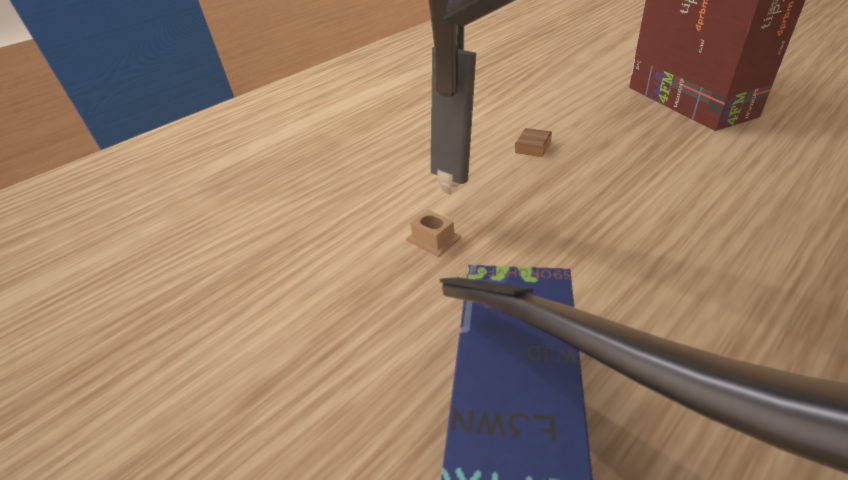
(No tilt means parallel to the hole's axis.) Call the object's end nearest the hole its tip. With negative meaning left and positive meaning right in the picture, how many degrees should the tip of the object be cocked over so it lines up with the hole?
6°

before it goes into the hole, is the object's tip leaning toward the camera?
yes

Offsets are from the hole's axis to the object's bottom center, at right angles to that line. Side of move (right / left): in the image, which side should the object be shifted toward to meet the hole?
Left

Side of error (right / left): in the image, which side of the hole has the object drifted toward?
Right

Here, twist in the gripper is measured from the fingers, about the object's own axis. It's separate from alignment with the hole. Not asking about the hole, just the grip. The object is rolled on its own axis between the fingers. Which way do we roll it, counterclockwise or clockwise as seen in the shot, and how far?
Counterclockwise, 28°

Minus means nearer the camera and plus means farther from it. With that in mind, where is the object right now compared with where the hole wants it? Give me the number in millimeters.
+9 mm

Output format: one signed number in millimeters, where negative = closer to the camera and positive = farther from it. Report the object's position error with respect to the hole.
9

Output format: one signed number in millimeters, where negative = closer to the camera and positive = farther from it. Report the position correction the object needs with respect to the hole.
-9
